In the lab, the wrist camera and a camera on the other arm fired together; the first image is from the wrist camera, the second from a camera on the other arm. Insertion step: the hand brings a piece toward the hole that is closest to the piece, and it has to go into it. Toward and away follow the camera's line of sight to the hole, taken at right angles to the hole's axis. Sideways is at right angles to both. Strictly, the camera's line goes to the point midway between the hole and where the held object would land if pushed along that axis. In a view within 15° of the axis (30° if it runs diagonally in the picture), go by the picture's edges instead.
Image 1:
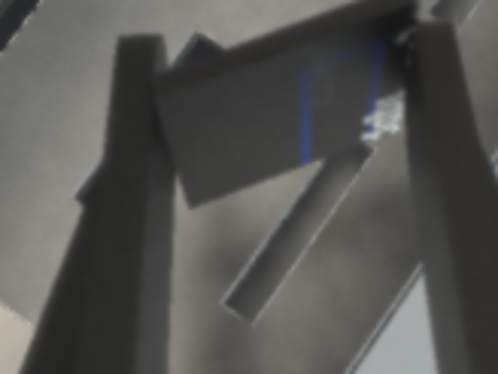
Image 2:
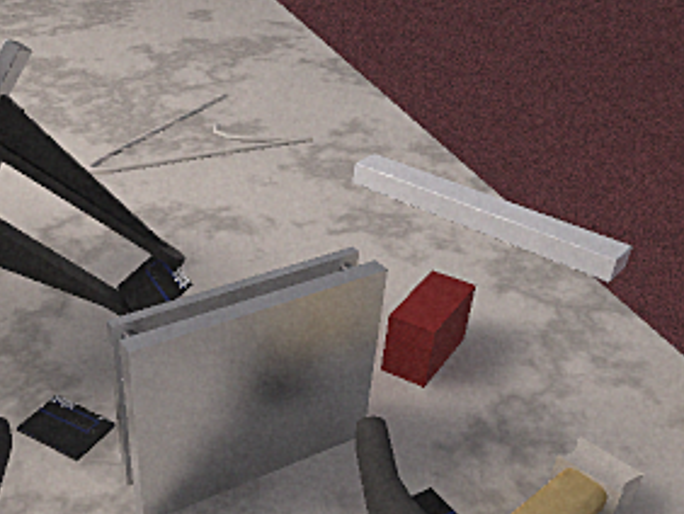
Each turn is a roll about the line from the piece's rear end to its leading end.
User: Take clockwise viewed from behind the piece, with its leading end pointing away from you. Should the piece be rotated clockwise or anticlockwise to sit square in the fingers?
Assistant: Clockwise
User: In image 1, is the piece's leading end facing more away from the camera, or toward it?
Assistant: Away
